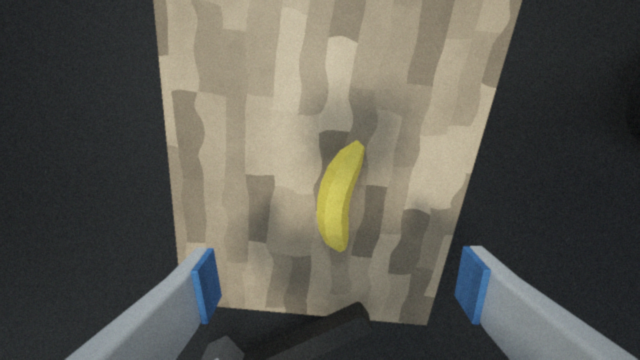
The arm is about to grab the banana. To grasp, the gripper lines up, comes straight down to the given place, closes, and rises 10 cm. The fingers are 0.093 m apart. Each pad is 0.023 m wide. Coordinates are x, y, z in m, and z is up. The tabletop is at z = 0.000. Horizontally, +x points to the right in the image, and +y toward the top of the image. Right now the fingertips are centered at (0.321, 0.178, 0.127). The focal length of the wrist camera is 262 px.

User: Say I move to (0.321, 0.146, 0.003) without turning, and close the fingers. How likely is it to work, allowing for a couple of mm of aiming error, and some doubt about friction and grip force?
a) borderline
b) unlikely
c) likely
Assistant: c

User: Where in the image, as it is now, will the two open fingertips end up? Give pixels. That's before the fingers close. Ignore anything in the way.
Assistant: (277, 211) and (383, 210)
